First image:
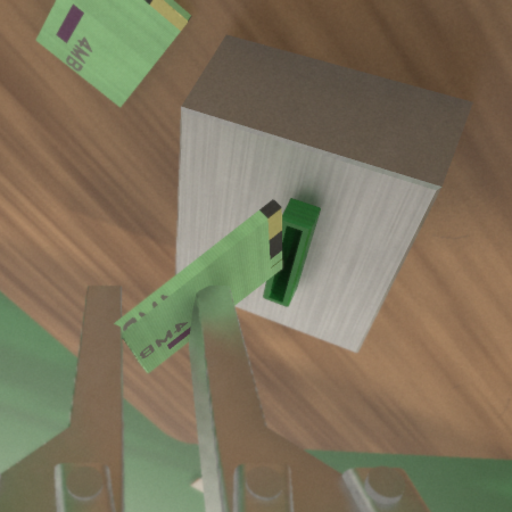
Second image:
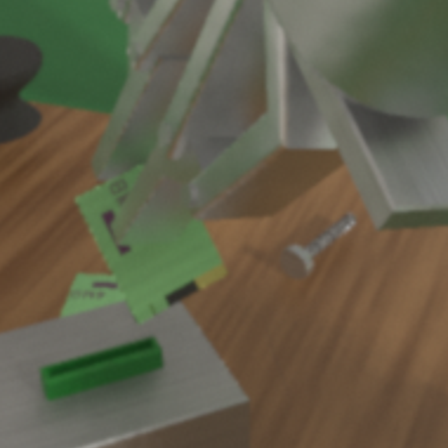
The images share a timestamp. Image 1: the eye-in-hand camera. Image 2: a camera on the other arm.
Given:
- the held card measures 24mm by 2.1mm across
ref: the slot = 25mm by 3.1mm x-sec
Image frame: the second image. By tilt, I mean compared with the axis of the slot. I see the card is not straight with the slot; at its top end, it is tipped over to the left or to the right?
It is tipped to the left.
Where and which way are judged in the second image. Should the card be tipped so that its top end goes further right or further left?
right
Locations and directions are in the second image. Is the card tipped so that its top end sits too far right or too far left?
left
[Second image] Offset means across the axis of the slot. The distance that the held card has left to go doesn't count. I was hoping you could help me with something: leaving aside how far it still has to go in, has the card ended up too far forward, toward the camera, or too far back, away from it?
back
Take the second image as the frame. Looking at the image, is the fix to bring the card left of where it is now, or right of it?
The fix is to bring it left.
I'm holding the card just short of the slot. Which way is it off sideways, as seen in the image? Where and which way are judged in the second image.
Right.
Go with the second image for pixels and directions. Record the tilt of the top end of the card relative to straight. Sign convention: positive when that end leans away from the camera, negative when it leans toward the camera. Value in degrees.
24°
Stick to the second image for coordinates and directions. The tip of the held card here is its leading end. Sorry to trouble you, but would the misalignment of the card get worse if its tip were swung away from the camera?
No
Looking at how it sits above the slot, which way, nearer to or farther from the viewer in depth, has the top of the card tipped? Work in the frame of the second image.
Away from the viewer
